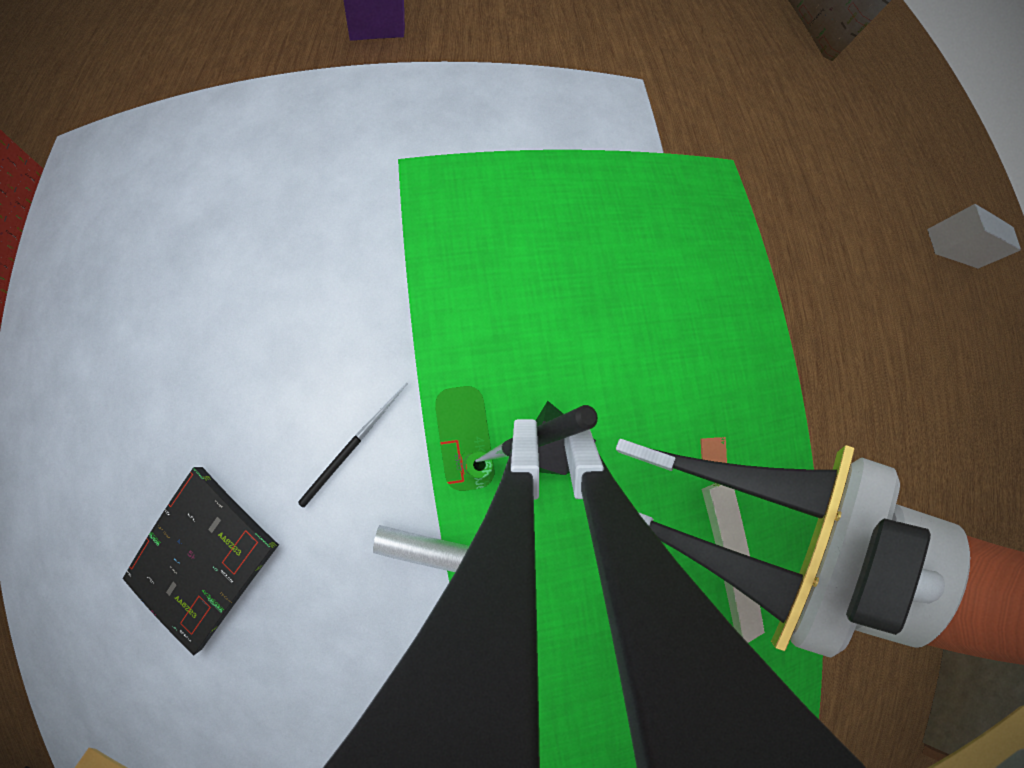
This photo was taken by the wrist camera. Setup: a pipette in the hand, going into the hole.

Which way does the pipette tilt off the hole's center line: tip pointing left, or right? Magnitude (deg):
10° left
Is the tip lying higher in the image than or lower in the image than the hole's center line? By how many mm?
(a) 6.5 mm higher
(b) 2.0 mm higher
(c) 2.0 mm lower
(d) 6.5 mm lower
b
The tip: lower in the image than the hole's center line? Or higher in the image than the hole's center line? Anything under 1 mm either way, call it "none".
Higher
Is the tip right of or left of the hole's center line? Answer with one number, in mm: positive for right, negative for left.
-2.9
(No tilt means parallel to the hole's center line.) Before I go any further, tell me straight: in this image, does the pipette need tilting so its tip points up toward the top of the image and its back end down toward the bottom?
Yes
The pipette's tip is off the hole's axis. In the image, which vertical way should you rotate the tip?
Up
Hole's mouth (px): [479, 464]
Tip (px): [476, 460]
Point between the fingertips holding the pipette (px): [550, 433]
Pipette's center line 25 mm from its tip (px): [490, 455]
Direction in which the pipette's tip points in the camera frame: [-0.32, 0.24, 0.92]
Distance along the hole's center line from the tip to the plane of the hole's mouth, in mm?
Can't tell exactly from nearly end-on: probably 9 to 35 mm. A look from the side would settle it.
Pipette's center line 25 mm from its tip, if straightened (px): [480, 460]
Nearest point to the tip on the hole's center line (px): [482, 465]
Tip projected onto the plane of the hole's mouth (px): [474, 460]
